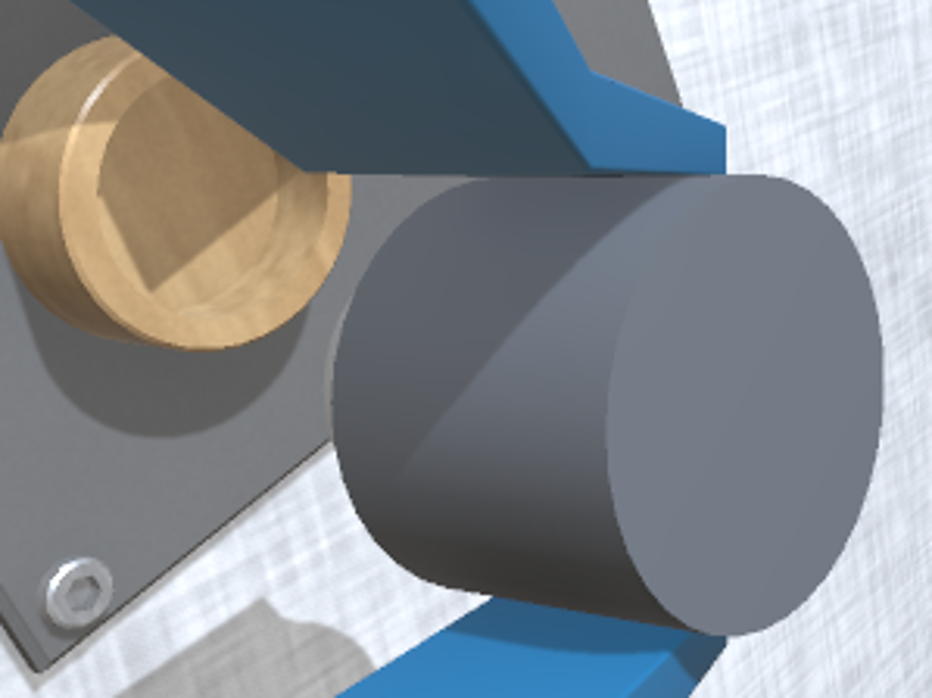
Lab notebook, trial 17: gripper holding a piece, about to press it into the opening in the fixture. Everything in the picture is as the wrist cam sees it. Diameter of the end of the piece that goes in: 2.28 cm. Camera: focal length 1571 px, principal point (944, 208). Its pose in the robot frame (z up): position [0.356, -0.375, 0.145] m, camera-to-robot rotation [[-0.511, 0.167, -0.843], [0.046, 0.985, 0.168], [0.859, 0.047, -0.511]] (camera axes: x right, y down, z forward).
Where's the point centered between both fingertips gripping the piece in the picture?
(613, 385)

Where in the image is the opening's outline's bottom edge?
(202, 318)

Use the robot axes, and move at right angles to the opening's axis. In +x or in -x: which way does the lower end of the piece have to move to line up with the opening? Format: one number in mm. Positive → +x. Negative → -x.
-3.1

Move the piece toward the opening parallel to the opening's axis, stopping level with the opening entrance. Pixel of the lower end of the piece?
(208, 343)

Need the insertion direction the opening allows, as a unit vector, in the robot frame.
[0.00, 0.00, -1.00]

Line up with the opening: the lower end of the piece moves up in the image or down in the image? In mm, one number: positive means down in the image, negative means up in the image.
-13.8

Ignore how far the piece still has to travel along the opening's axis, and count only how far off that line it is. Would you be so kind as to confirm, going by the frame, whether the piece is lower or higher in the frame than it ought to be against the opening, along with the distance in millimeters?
Lower, 13.8 mm

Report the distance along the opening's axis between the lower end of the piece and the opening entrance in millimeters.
30.0 mm

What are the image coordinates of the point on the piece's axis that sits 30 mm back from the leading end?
(725, 399)

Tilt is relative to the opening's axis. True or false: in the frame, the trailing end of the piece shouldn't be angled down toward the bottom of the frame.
False

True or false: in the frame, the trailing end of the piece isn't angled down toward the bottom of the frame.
True

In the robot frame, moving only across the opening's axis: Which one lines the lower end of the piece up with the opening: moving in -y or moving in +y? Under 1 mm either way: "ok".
-y

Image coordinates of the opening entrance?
(220, 192)

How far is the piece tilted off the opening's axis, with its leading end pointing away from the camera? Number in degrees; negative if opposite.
0

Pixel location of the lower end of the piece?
(434, 376)
